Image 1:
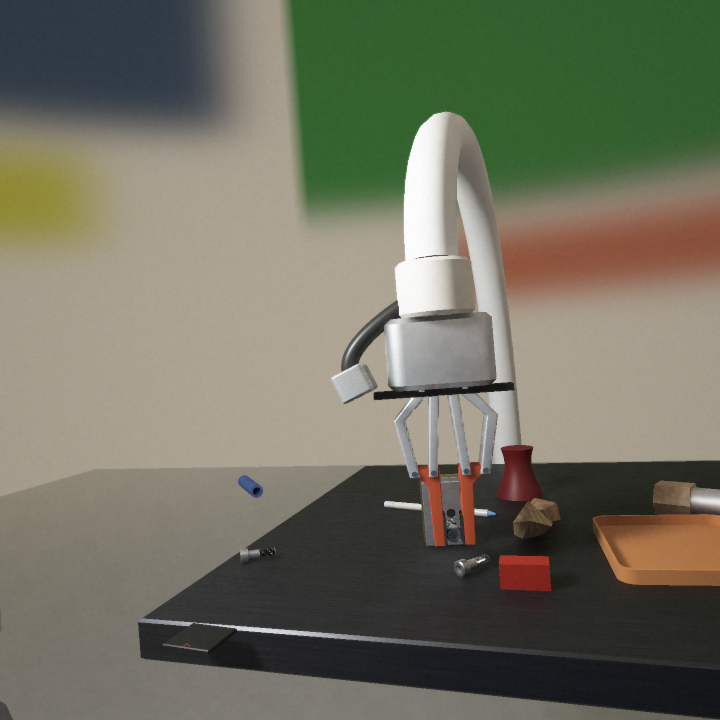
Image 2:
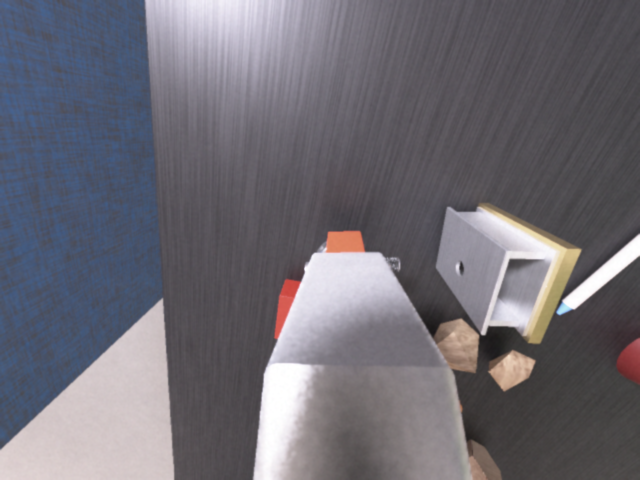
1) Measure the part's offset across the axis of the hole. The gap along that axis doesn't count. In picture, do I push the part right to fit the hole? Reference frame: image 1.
Yes
